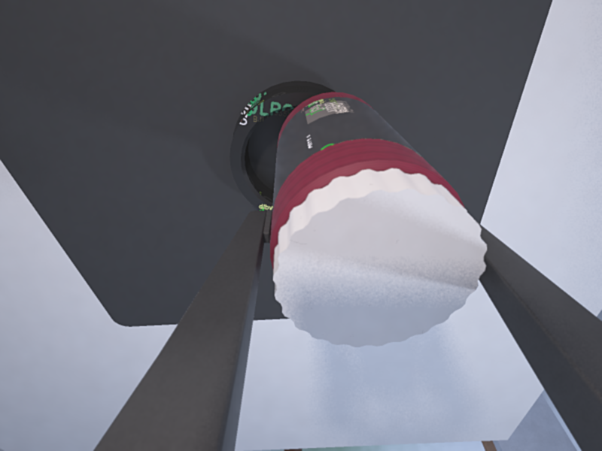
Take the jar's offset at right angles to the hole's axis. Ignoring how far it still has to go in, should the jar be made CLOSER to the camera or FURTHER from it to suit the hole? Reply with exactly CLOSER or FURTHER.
FURTHER

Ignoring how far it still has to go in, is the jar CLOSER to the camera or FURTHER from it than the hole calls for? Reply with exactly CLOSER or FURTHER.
CLOSER

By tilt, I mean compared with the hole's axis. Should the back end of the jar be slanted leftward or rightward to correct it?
It should be slanted leftward.

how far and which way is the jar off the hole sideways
20.5 mm right

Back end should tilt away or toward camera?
away

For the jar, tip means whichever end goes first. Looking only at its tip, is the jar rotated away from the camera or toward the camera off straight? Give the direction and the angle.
Away from the camera, 2°
